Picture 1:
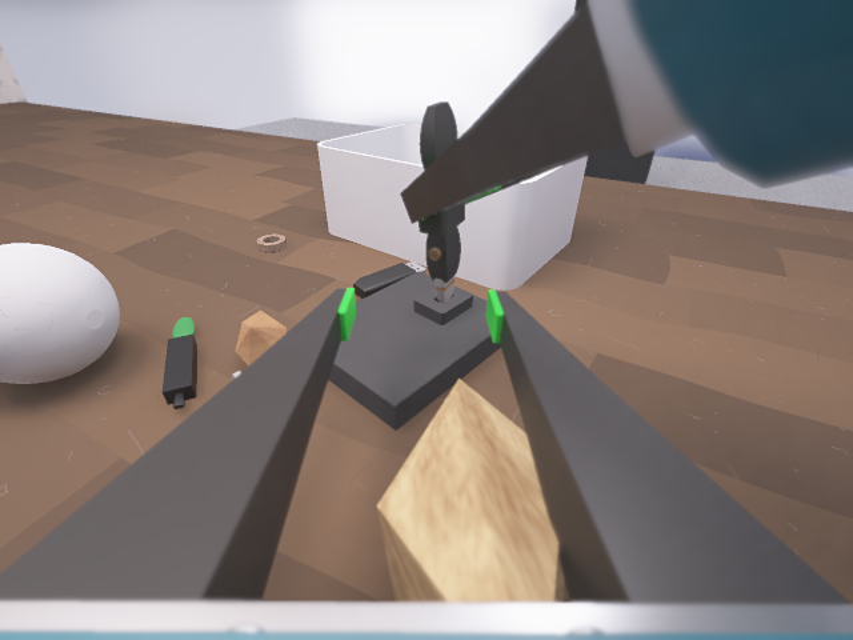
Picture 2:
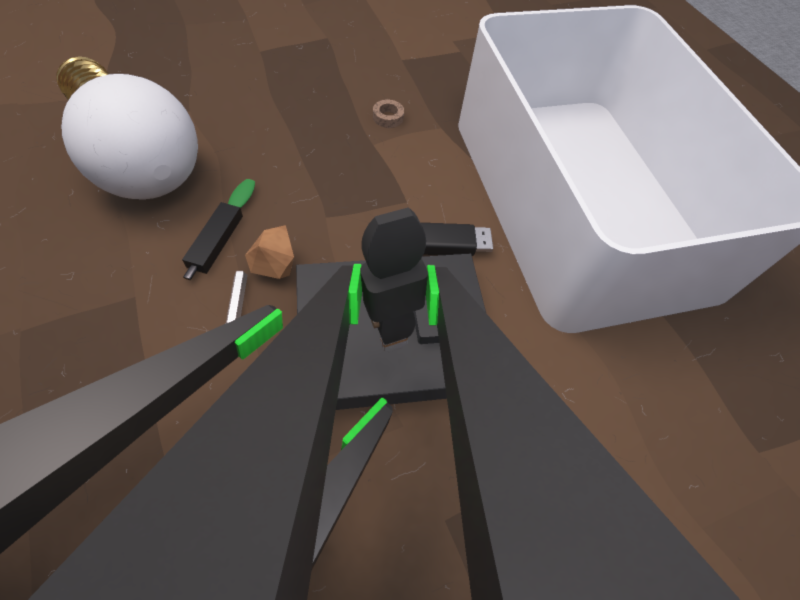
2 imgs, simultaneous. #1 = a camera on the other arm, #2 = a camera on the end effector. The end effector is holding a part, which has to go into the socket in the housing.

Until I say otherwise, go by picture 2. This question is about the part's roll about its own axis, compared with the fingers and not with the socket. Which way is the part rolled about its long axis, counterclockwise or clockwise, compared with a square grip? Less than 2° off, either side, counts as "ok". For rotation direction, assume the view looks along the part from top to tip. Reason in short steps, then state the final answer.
Across its tip, its midline runs from [387, 349] to [401, 345]
Square in the fingers, that would run from [386, 347] to [401, 347]
So it's rolled about 21° counterclockwise
So: Counterclockwise

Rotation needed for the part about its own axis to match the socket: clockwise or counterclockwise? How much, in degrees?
Clockwise, 13°

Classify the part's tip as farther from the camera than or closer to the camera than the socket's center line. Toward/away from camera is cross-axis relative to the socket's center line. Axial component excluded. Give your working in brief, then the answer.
Picture 2: tip at [394, 347], socket at [444, 315]
Picture 1: tip at [445, 299], socket at [443, 297]
Let g be the gap along the axis, d the offset away from picture 2's camera, and s the offset to the right in picture 2
s ≈ -16.7 mm
In picture 2 it looks -17.0 mm out along the axis: 0.51 g + 0.86 d + 0.07 s = -17.0
In picture 1 it looks -1.1 mm out along the axis: 0.86 g + 0.44 d + 0.26 s = -1.1
Solving: g = 18.9 mm, d = -29.6 mm
So: Closer

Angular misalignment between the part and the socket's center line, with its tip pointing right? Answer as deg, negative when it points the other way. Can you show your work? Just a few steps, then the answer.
Tip at [394, 347]
50 mm back along its center line: [393, 267]
If it were straight, that would be at [404, 271]
The difference has a component of 11.3 px left
At about 3.51 px/mm, that's 11.3 / 3.51 = 3.2 mm
Its top leans asin(3.2 / 50) = 4° that way, so its tip points right
So: +4
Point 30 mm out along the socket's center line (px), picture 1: [445, 240]
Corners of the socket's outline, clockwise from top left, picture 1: [432, 299], [446, 291], [455, 294], [441, 303]
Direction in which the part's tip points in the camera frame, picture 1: [0.06, 0.82, 0.58]
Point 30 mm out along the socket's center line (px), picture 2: [455, 277]
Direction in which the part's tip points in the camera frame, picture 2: [-0.01, 0.54, 0.84]
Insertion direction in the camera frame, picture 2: [-0.07, 0.52, 0.85]
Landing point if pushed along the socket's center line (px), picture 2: [391, 368]
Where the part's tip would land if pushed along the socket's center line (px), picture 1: [444, 338]

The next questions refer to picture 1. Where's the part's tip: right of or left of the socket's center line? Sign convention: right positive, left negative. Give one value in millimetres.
+0.7

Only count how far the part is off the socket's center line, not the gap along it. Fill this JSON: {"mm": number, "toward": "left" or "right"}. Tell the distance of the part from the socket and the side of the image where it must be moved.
{"mm": 0.7, "toward": "left"}

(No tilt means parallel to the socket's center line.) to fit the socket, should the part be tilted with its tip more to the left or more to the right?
left

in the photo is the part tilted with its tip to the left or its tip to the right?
right
